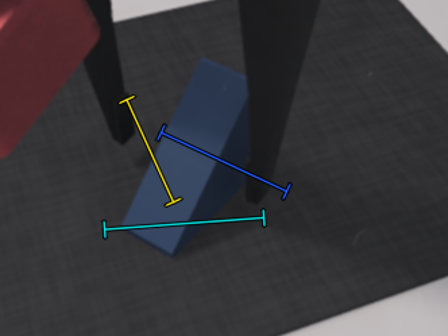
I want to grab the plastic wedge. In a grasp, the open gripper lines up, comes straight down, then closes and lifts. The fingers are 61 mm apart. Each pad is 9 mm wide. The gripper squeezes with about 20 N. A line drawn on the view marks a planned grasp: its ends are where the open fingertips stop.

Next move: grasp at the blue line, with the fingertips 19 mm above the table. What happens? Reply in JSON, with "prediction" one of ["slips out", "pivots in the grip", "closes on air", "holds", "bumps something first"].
{"prediction": "holds"}
